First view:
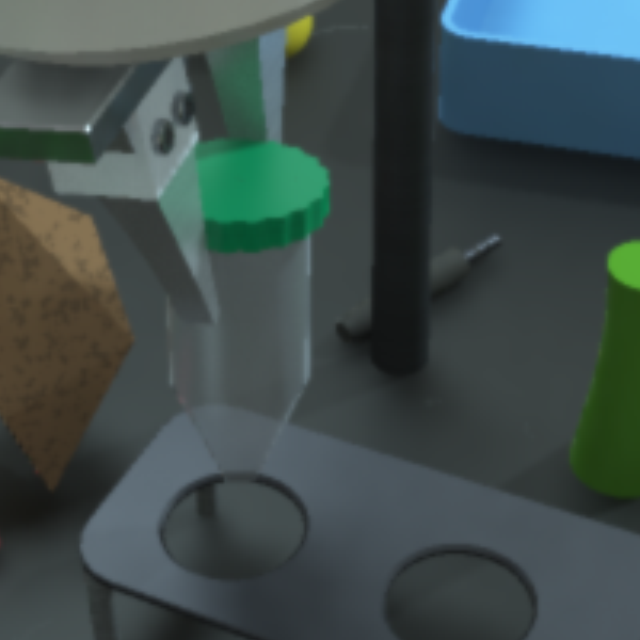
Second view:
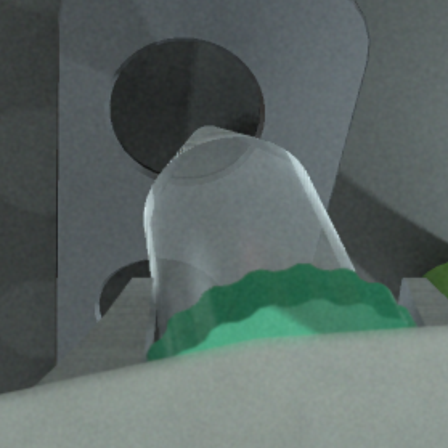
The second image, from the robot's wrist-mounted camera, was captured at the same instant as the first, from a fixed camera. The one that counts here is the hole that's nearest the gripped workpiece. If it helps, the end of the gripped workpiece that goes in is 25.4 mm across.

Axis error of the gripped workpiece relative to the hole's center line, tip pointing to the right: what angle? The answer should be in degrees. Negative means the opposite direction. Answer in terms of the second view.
-8

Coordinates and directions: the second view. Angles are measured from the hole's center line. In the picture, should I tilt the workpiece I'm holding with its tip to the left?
No

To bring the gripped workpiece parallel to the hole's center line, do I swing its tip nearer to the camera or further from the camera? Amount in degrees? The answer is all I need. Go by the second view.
Nearer, 1°
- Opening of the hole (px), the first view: x=233, y=524
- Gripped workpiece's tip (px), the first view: x=240, y=475
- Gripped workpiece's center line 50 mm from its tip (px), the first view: x=237, y=243
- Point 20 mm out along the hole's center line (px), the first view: x=228, y=448
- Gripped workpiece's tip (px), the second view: x=207, y=143
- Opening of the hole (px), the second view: x=184, y=116
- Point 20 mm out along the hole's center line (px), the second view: x=181, y=173
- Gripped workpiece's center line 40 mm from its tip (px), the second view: x=252, y=286
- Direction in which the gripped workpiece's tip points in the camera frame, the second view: [-0.15, -0.61, 0.78]
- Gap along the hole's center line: 9.3 mm
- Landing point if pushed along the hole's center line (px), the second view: x=208, y=117
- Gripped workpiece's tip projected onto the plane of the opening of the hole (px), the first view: x=242, y=509
